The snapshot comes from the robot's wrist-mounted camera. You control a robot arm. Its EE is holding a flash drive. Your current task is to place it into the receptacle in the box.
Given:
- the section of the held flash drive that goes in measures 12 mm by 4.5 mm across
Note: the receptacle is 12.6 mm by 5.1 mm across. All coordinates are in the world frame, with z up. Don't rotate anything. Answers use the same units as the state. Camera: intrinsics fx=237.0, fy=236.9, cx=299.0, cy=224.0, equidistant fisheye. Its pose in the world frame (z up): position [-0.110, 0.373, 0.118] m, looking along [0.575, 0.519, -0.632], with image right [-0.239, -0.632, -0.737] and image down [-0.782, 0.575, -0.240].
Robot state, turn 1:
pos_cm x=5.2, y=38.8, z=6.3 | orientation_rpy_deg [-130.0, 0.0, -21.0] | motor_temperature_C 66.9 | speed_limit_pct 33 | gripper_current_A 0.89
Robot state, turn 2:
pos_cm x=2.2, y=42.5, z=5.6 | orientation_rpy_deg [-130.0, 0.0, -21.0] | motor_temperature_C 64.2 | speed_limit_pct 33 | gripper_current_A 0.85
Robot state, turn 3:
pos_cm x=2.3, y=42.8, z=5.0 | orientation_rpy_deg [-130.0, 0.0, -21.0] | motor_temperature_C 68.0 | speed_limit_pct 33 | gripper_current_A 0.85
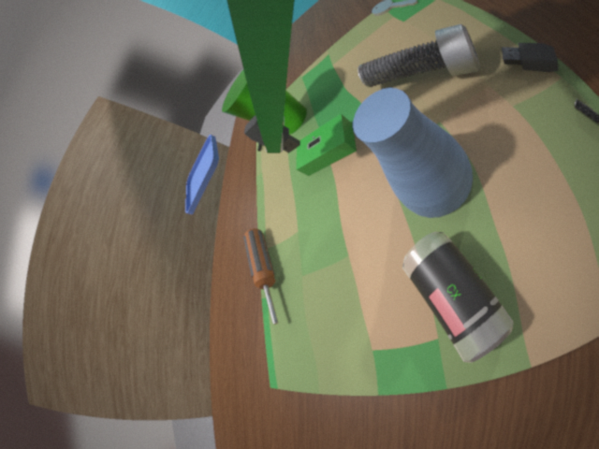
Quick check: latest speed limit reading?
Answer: 33%
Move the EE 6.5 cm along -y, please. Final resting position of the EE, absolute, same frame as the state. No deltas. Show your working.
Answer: Now at x=2.3, y=42.8, z=5.0
Move by x=0.0, y=-6.5, z=0.0
x: 2.3 + 0.0 = 2.3
y: 42.8 - 6.5 = 36.3
z: 5.0 + 0.0 = 5.0
So: x=2.3, y=36.3, z=5.0
